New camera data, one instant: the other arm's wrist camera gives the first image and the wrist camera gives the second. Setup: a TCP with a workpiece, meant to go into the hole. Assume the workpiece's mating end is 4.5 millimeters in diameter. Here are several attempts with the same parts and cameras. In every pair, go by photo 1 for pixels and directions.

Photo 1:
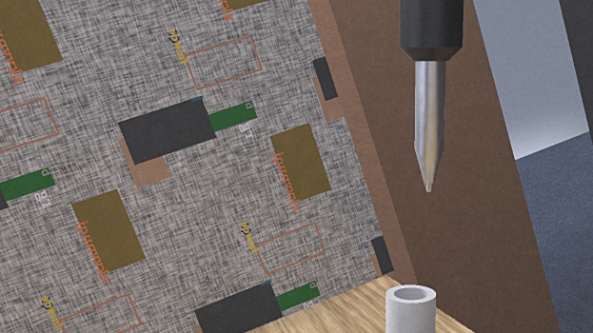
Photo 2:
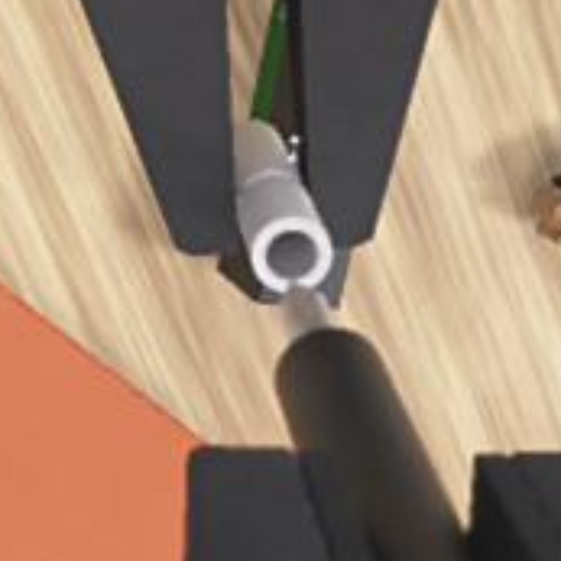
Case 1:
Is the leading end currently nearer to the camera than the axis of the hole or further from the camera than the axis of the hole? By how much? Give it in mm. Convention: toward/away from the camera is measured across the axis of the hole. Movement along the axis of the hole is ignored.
3.9 mm nearer
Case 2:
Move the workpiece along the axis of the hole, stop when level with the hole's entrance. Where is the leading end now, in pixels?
[427, 302]
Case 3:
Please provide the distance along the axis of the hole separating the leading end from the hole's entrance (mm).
18.4

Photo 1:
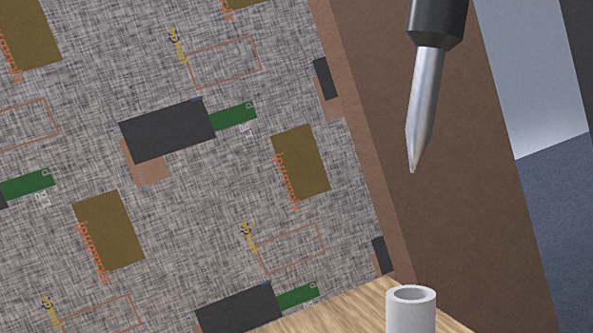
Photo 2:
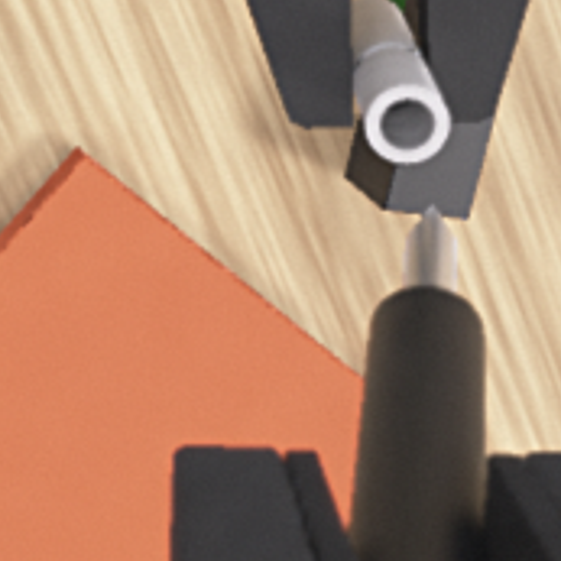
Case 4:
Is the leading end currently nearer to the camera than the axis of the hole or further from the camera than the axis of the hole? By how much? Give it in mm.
1.6 mm further
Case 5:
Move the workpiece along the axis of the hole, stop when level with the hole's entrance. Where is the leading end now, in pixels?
[411, 290]
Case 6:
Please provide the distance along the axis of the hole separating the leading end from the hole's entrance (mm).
20.3

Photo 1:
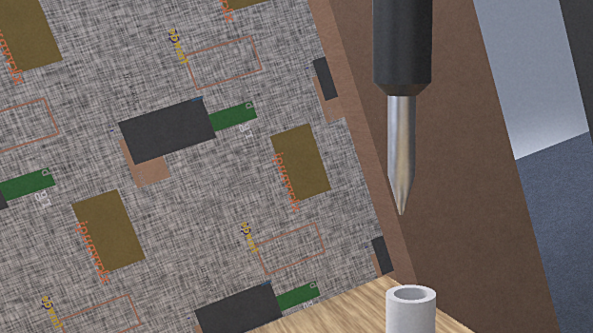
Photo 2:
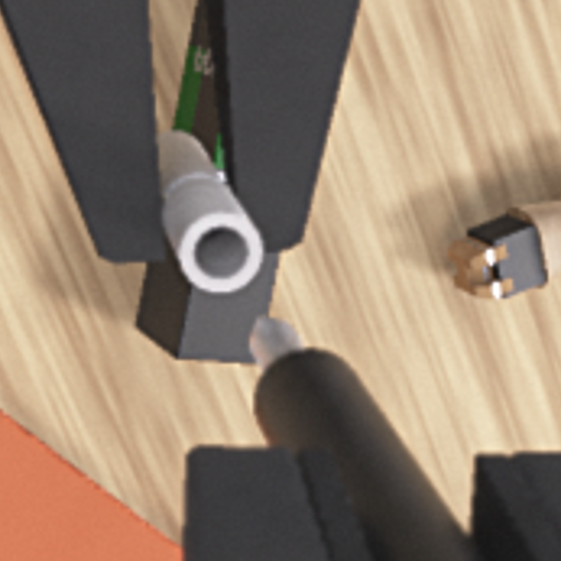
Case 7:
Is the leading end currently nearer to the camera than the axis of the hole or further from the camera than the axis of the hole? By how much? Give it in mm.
2.8 mm further
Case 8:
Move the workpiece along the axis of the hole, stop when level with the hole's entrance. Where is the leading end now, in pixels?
[401, 287]
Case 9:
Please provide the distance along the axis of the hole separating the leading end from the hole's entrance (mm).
13.0

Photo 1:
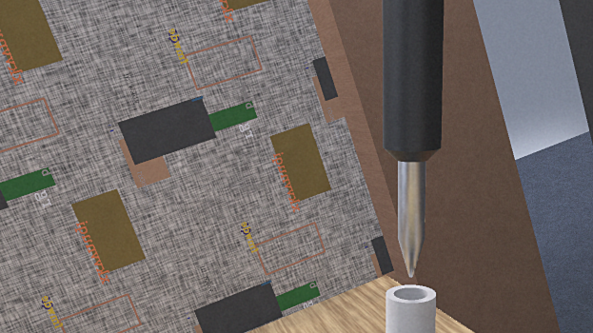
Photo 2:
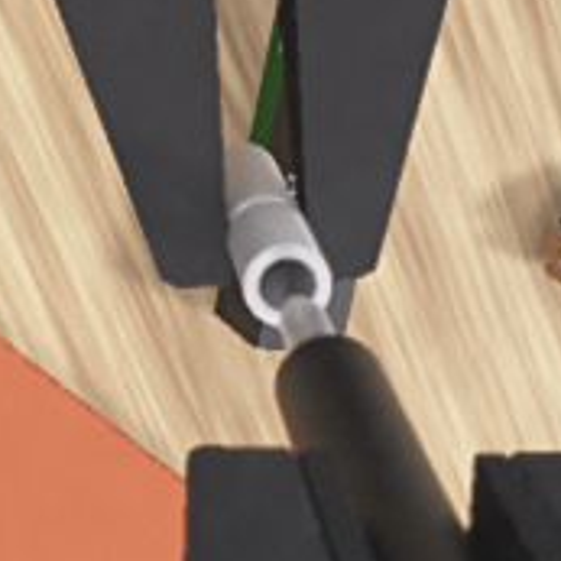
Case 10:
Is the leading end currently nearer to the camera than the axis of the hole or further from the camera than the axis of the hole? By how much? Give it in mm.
0.0 mm
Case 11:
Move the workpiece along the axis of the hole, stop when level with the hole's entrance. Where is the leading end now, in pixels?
[410, 293]
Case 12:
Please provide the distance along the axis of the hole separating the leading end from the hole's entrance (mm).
3.0

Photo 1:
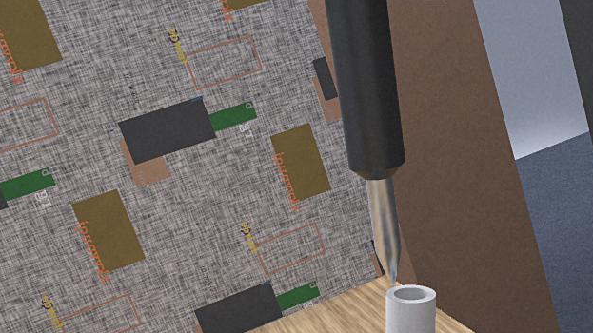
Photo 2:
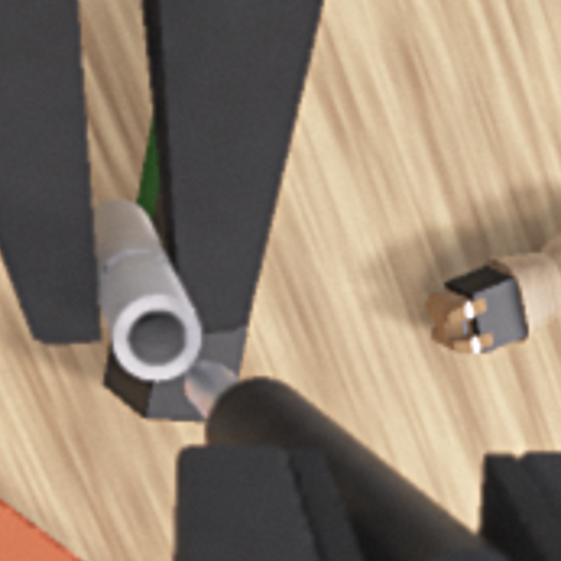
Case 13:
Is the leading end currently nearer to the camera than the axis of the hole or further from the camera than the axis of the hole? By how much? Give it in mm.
2.9 mm further
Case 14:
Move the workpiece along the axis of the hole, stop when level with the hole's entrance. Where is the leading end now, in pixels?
[393, 287]
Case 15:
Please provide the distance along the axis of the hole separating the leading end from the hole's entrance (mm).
0.4
